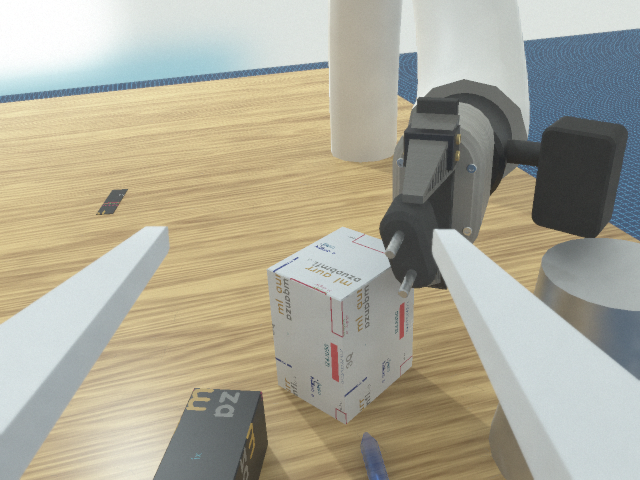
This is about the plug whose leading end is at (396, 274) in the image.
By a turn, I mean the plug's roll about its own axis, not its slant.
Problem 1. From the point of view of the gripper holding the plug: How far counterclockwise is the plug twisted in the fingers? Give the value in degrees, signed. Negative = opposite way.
-17

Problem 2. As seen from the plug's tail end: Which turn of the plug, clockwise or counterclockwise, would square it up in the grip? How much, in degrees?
17° counterclockwise

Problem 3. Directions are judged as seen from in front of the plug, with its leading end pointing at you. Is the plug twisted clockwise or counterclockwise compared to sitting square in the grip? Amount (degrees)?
17° counterclockwise
